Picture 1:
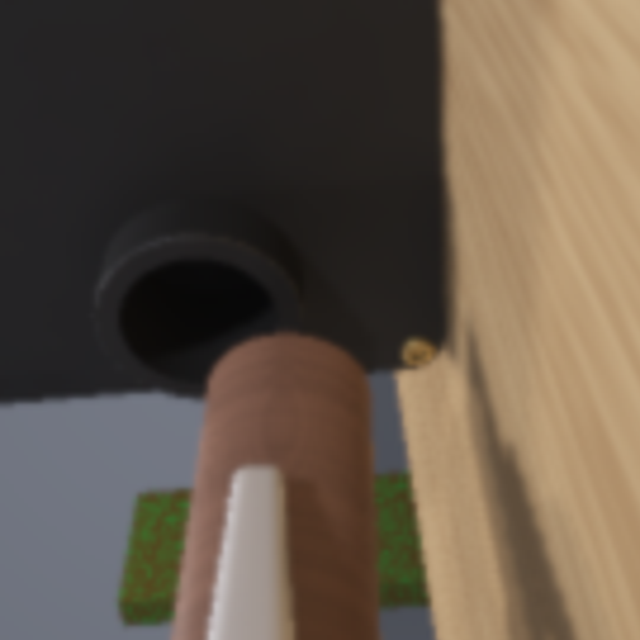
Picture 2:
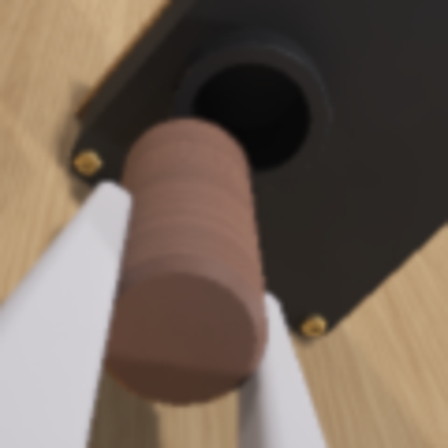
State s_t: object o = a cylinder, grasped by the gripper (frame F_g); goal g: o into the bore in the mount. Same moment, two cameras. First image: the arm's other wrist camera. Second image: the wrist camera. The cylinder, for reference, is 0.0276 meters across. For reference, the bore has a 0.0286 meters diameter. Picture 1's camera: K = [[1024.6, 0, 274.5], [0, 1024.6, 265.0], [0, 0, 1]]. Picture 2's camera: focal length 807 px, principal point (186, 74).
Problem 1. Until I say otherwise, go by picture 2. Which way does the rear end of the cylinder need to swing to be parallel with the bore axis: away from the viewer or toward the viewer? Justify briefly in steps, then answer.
If it were straight, the cylinder would be seen about 27° from end-on
It's seen about 25° from end-on
Its rear end leans 27 - 25 = 2° toward the viewer, so its tip points away from the viewer
=> Away
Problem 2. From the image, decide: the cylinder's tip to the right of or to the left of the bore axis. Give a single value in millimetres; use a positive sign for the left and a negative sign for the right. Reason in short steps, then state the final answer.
Tip at (186, 174), bore at (249, 120)
Gap along the axis ≈ 12.3 mm
Pushed straight in, it lands at (188, 150)
Its miss has a component of 61.2 px to the left
Scale that way ≈ 4.23 px/mm
Offset = 61.2 / 4.23 = 14.5 mm
=> +14.5
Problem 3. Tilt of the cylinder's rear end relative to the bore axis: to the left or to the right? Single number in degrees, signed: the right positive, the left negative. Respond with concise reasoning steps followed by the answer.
Tip at (186, 174)
50 mm back along its center line: (181, 300)
If it were straight, that would be at (174, 312)
The difference has a component of 7.3 px to the right
At about 6.03 px/mm, that's 7.3 / 6.03 = 1.2 mm
Its rear end leans asin(1.2 / 50) = 1° that way, so its tip points to the left
=> +1
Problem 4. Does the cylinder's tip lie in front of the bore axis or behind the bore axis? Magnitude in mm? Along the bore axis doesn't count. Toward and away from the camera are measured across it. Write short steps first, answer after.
Picture 2: tip at (186, 174), bore at (249, 120)
Picture 1: tip at (289, 388), bore at (199, 323)
Let g be the gap along the axis, d the offset away from picture 2's camera, and s the offset to the right in picture 2
s ≈ -14.5 mm
In picture 2 it looks 10.9 mm out along the axis: 0.4 g + 0.91 d + 0.09 s = 10.9
In picture 1 it looks 9.6 mm out along the axis: 0.63 g - 0.62 d - 0.47 s = 9.6
Solving: g = 12.3 mm, d = 8.0 mm
=> Behind, 8.0 mm
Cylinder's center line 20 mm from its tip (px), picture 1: (284, 478)
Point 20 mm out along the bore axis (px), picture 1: (191, 401)
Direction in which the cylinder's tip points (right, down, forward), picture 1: [0.05, -0.59, 0.80]
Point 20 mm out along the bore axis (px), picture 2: (252, 157)
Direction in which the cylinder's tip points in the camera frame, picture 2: [0.02, -0.30, 0.95]
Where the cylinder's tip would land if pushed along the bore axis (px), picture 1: (289, 342)
